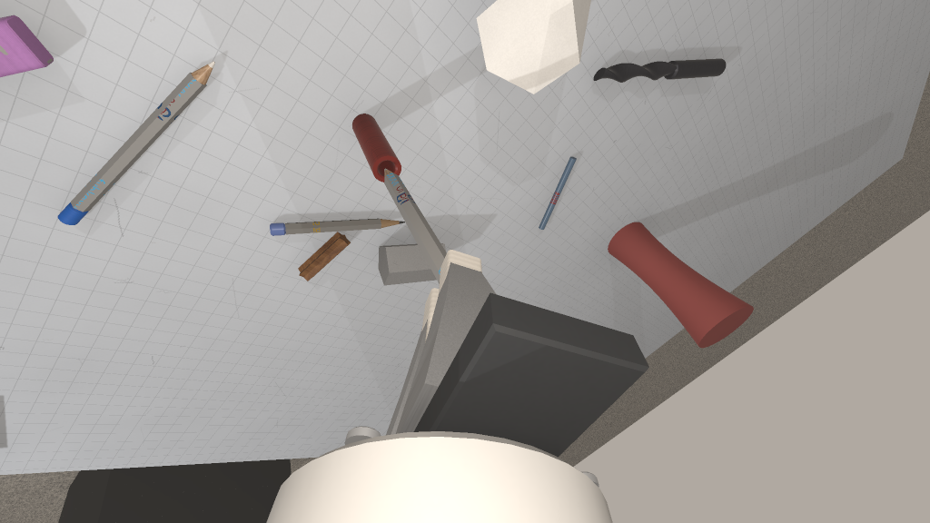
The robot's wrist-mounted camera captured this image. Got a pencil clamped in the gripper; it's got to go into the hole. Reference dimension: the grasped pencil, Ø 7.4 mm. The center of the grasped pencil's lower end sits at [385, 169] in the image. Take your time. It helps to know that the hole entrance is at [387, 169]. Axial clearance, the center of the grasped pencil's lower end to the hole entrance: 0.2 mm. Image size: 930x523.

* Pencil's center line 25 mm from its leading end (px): [400, 195]
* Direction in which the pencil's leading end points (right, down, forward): [-0.40, -0.60, 0.69]
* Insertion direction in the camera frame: [-0.38, -0.64, 0.67]
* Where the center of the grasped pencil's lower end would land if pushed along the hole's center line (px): [385, 169]
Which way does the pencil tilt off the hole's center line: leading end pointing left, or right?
Left
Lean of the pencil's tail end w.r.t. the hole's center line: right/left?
Right
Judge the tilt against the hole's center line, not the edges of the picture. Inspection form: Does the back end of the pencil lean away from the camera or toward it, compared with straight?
The back end leans 2° toward the camera.
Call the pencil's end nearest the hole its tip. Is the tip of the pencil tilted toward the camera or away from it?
away
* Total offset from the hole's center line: 1.0 mm
